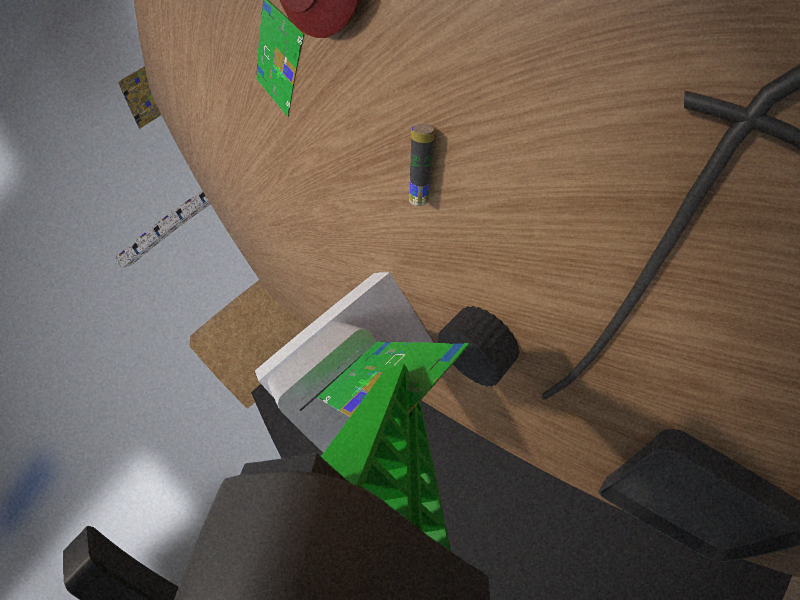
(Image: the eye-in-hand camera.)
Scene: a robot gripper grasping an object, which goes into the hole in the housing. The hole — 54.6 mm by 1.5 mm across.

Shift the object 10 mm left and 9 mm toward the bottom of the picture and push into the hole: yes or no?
No. Swing the object's rear end 9 degrees toward the bottom of the picture, pivoting on its tip. Then make that move, and push it straight in.
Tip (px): (348, 369)
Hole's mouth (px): (331, 382)
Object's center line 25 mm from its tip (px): (365, 373)
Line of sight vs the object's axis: 23 degrees
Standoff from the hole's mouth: 3 mm
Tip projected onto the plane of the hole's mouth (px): (346, 367)
